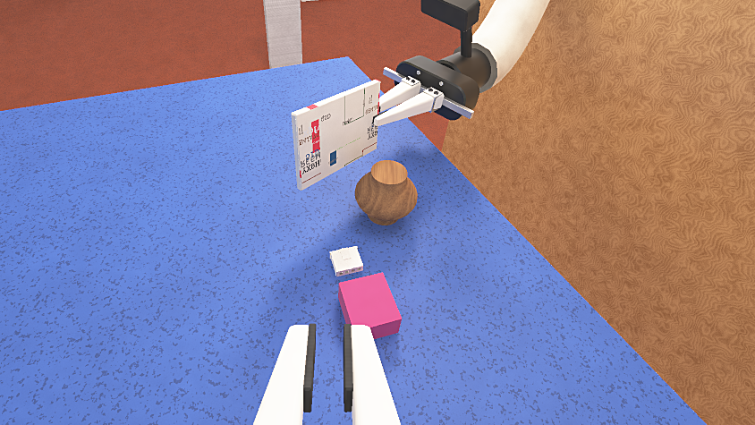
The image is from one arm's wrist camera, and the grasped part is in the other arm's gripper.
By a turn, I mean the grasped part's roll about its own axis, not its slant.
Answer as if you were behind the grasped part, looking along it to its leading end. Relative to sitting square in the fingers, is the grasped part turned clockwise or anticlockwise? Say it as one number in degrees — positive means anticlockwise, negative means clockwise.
-7
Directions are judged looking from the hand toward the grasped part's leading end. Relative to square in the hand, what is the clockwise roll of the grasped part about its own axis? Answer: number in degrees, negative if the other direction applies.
7
